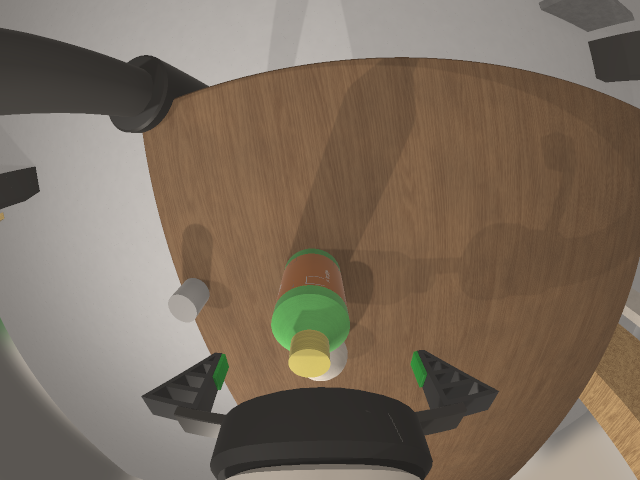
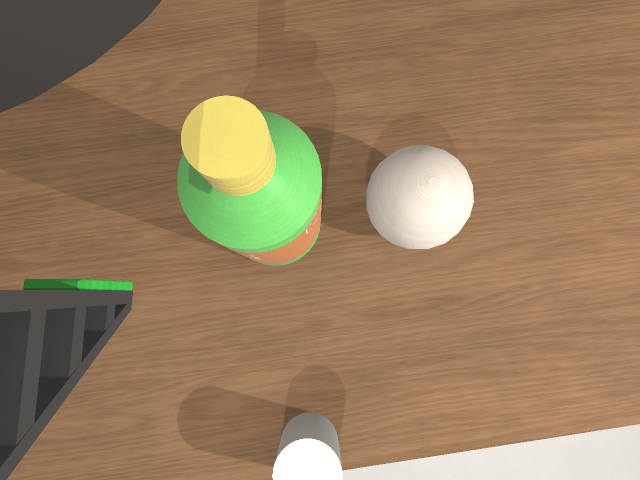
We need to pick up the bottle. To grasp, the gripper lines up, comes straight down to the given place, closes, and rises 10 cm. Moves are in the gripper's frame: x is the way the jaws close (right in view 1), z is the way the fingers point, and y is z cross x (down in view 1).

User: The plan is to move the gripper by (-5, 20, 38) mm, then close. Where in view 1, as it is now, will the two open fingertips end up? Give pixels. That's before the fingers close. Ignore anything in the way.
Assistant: (239, 344) and (385, 343)

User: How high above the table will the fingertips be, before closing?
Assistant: 120 mm

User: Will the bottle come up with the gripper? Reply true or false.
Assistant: true

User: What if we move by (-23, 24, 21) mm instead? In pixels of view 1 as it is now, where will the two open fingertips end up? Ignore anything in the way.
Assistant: (211, 361) and (364, 364)

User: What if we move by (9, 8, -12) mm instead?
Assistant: (240, 385) and (429, 378)

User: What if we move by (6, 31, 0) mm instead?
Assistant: (246, 394) and (410, 389)

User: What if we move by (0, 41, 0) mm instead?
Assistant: (240, 401) and (400, 399)

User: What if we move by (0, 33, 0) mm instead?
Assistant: (238, 394) and (402, 392)

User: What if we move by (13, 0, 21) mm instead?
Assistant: (255, 339) and (420, 334)

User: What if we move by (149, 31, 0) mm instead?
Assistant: (458, 381) and (556, 351)

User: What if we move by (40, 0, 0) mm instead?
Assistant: (295, 363) and (469, 348)
